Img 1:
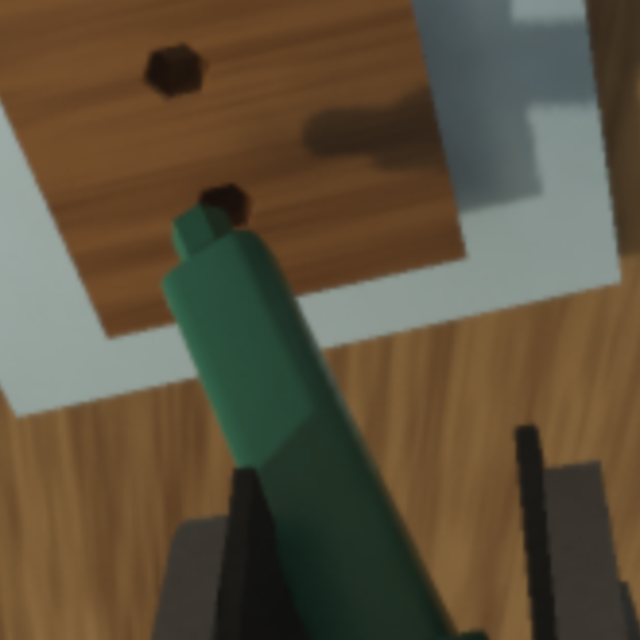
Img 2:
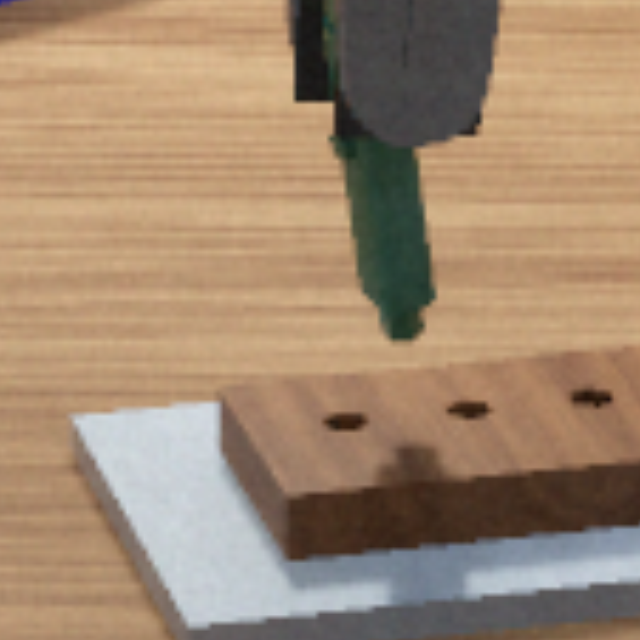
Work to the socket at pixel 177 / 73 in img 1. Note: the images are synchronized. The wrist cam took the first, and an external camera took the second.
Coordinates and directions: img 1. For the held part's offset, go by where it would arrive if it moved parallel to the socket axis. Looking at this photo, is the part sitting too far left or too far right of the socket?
It's sitting too far right.
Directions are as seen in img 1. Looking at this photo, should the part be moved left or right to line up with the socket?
It should be moved left.
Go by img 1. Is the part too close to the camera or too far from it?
Too far
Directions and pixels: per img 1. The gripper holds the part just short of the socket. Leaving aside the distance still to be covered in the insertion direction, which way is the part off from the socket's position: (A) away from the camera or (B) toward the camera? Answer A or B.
A
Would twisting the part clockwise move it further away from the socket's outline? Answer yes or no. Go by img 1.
No
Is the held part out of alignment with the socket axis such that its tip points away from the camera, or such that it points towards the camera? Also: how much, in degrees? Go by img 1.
6° towards
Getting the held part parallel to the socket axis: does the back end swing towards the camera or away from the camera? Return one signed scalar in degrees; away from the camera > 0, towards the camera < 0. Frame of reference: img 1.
-6
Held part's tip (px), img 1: (197, 224)
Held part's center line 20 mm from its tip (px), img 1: (290, 430)
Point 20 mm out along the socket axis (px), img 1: (182, 246)
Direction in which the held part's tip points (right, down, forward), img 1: [-0.39, -0.72, 0.58]
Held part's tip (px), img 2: (403, 331)
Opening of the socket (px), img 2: (469, 409)
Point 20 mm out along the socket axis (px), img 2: (468, 232)
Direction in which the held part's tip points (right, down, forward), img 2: [0.15, 0.81, 0.56]
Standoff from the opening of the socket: 9.3 mm
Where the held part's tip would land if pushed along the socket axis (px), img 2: (403, 413)
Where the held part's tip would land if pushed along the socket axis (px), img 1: (195, 148)
